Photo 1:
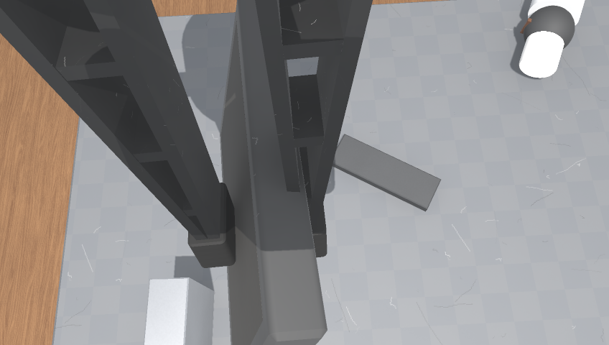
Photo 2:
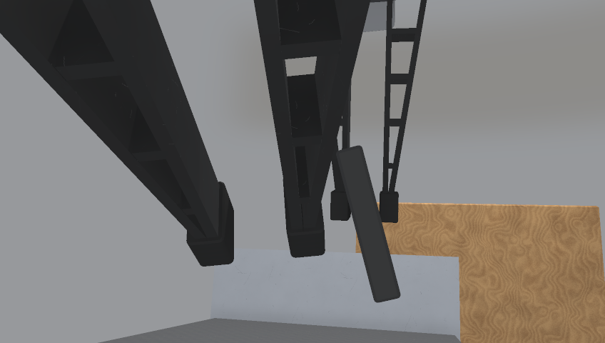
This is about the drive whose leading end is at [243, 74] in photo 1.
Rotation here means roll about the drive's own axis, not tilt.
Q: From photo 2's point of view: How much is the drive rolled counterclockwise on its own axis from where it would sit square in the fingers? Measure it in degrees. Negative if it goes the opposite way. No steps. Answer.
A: 16
